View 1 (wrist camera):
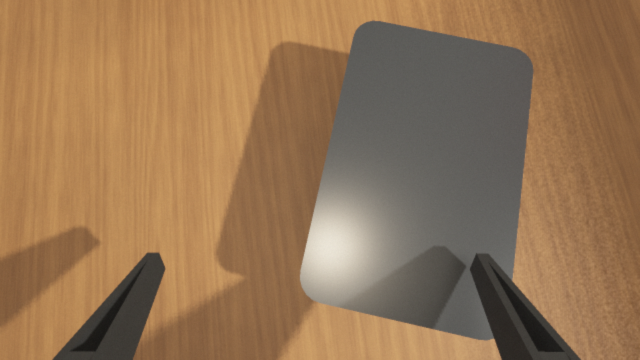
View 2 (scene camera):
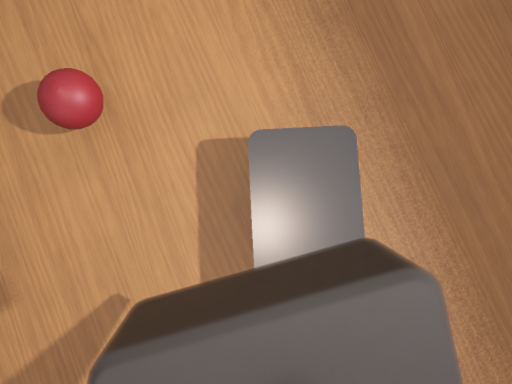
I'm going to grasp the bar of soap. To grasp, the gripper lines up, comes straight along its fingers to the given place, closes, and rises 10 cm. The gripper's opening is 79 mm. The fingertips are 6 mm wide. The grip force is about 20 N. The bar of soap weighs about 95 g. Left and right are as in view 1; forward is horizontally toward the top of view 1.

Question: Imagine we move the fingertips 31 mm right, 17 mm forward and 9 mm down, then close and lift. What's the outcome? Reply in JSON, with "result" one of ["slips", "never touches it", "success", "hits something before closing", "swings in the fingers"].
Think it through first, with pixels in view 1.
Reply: Open fingertips: (287, 199) and (558, 199)
Their height above the table: 21 mm
Way in: clear.
The fingers overlap it by 11 mm from their tips.
Width at the pads: 58 mm
Once gripped, the pads press on it about 15° from head-on.
Weight: about 95 g
Center of mass: (412, 174)
The pads can hold that.
Answer: {"result": "success"}
